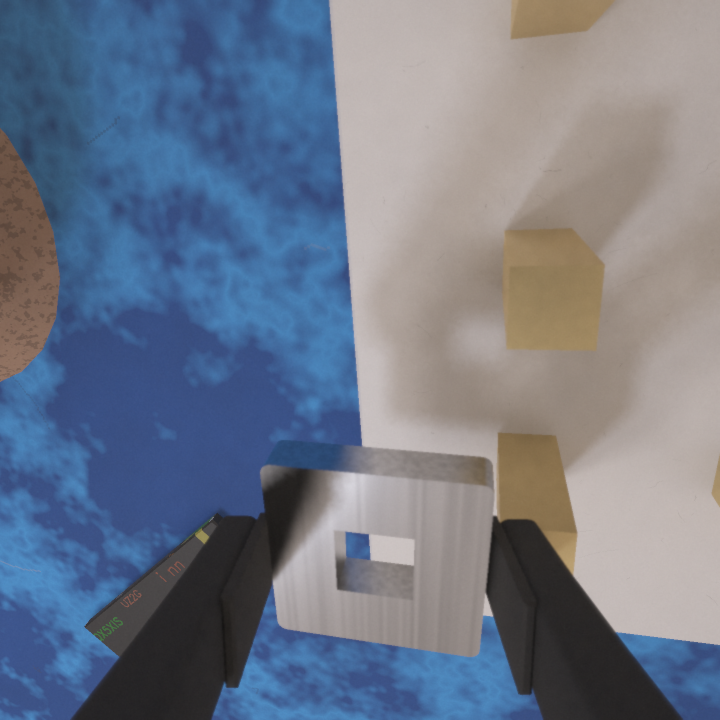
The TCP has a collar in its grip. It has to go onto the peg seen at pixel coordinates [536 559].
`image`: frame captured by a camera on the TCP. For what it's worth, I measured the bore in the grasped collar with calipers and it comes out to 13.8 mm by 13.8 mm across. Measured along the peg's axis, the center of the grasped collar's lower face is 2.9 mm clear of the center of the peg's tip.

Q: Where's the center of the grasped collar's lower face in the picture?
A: (381,533)
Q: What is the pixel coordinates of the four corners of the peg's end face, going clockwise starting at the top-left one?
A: (500,526), (577,533), (571,591), (498,583)
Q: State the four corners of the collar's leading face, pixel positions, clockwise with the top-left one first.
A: (275,437), (493,456), (478,621), (290,594)
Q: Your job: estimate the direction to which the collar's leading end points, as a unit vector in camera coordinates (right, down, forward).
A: [0.19, -0.40, 0.90]
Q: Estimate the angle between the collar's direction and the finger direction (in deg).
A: 16
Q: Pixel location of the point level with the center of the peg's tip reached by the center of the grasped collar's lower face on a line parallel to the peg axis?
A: (383,523)
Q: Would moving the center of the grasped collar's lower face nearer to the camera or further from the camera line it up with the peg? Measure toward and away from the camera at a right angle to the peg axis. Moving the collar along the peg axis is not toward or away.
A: further
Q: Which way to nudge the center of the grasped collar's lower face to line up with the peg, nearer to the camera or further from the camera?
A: further
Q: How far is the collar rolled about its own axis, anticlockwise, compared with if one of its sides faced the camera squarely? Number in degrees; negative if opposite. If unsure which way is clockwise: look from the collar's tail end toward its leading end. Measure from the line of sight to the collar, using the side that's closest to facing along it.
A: 10
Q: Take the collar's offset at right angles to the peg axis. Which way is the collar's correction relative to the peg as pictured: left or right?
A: Right
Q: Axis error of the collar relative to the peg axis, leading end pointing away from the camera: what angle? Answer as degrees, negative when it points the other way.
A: -2
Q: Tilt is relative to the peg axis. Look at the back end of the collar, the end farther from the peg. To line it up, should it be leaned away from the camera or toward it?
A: Toward it
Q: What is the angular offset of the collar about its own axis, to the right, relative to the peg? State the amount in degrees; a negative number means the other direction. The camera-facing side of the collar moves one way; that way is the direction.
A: 3
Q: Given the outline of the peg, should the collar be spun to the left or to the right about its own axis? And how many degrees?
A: 3° left
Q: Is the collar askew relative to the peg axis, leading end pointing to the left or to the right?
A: left
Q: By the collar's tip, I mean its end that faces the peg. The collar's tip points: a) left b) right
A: a
